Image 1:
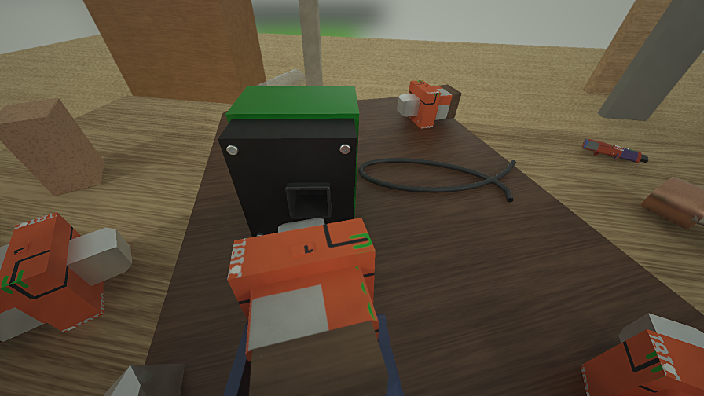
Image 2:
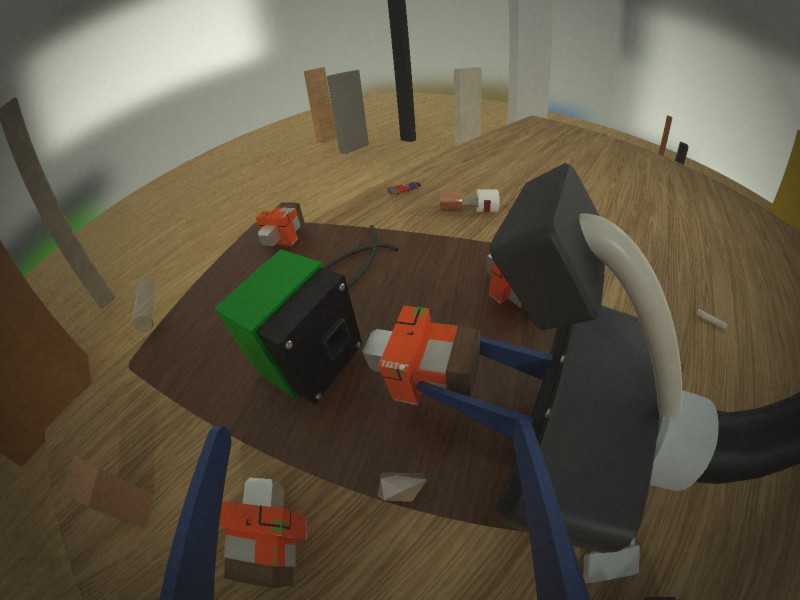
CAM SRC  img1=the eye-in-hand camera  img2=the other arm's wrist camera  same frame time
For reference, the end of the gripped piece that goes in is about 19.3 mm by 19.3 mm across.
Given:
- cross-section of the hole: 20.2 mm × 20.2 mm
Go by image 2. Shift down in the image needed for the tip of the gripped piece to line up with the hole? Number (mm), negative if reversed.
3.2
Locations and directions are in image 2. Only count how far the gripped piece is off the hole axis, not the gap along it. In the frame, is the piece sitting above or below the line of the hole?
Above
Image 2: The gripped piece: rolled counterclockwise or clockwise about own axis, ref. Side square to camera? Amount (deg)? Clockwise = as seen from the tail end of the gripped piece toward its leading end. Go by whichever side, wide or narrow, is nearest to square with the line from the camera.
Clockwise, 32°
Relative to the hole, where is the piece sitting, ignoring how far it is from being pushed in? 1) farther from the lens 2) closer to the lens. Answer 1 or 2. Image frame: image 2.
2
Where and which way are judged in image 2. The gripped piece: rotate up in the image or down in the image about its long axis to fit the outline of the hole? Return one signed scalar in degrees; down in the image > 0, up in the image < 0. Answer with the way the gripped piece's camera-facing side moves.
-2
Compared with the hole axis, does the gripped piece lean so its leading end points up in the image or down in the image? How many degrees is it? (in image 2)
Down, 12°
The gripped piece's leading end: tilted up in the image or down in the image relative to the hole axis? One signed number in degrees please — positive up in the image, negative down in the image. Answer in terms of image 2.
-12
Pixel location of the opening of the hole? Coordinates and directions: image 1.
(309, 203)
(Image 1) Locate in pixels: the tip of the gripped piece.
(303, 233)
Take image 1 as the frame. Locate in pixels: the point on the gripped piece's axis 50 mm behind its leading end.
(317, 344)
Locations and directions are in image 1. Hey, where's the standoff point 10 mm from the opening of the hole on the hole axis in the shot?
(307, 216)
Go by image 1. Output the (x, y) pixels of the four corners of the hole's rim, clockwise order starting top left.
(288, 190), (326, 189), (328, 216), (293, 217)
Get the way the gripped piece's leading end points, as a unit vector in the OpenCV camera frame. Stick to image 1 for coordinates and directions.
[-0.22, -0.56, 0.80]
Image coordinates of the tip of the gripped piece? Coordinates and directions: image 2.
(369, 349)
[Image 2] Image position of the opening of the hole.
(338, 340)
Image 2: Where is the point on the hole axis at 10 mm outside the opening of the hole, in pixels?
(350, 345)
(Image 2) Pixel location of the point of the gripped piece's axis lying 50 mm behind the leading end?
(446, 361)
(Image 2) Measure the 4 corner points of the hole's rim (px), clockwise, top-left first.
(344, 321), (349, 339), (333, 359), (326, 341)
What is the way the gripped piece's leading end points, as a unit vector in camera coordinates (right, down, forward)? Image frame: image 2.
[-0.93, -0.10, 0.35]
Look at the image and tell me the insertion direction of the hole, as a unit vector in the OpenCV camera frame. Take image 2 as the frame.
[-0.87, -0.29, 0.40]
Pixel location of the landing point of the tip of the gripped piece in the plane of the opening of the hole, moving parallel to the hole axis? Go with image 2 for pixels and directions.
(336, 334)
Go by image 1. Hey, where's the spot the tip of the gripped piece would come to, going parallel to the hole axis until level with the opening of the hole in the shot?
(308, 194)
